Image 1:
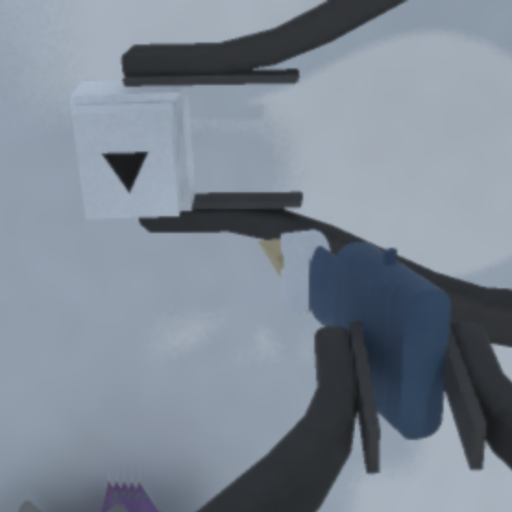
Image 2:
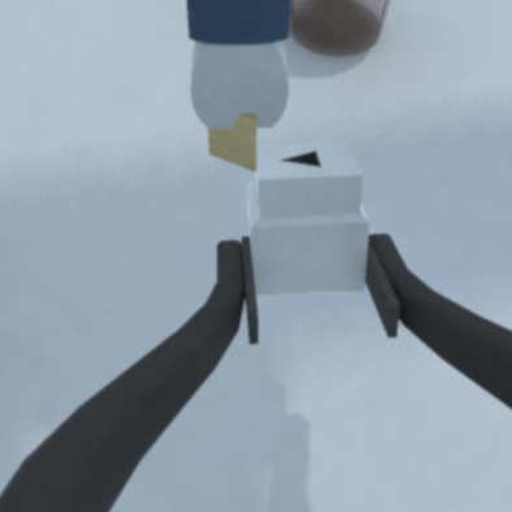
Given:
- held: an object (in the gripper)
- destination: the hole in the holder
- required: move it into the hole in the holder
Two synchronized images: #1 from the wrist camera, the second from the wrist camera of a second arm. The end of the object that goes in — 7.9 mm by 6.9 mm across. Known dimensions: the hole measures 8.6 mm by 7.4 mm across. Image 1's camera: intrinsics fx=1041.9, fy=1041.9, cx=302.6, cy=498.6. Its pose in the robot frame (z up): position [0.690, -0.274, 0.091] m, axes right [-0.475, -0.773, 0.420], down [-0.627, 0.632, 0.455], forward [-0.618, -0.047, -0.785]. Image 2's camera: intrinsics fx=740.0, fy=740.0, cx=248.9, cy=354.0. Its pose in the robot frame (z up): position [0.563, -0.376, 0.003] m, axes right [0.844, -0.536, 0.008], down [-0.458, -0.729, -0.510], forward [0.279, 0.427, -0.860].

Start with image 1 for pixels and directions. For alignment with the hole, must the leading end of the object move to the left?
yes
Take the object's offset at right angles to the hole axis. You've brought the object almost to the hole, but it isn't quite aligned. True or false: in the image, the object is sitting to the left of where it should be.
False
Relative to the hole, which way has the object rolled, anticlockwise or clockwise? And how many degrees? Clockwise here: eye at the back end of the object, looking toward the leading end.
clockwise, 2°
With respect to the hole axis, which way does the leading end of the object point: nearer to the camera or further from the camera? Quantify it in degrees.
further, 7°
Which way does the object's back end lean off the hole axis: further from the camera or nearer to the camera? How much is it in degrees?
nearer, 7°
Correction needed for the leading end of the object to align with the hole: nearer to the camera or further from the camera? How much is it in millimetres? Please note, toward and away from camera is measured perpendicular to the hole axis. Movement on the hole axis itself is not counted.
nearer, 4.8 mm
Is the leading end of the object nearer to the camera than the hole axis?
no
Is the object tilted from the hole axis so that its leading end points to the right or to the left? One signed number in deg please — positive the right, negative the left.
-19
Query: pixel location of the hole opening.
(126, 166)
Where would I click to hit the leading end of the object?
(278, 251)
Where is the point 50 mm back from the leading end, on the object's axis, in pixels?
(404, 351)
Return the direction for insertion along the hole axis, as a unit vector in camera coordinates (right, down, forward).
[-0.02, -0.52, 0.85]
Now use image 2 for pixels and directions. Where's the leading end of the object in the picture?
(240, 154)
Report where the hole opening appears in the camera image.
(305, 159)
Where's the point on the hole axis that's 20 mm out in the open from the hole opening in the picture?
(307, 46)
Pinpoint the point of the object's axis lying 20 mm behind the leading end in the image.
(239, 29)
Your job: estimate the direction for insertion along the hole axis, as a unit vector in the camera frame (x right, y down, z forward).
[0.03, 0.81, 0.59]
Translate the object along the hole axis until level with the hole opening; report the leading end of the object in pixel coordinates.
(242, 226)
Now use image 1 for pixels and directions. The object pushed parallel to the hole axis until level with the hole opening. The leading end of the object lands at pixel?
(278, 231)
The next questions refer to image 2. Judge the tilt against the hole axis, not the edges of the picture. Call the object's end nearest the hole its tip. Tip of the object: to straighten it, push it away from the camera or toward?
Toward
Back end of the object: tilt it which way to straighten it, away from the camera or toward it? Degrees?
Away from the camera, 20°
